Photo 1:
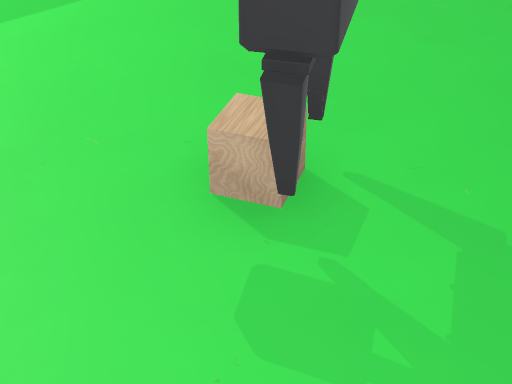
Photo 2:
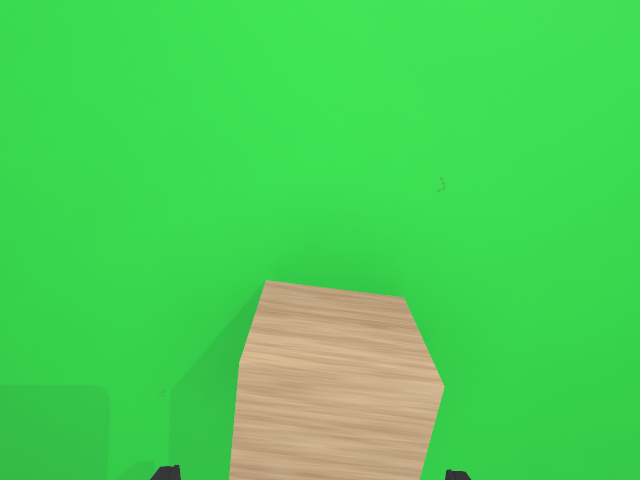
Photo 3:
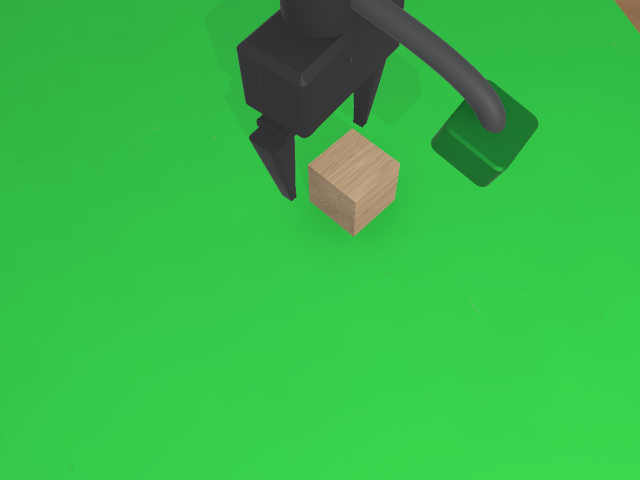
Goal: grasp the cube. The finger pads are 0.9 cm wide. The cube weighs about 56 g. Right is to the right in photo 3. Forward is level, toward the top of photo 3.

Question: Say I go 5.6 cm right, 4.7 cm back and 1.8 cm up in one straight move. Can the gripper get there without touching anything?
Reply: Yes.
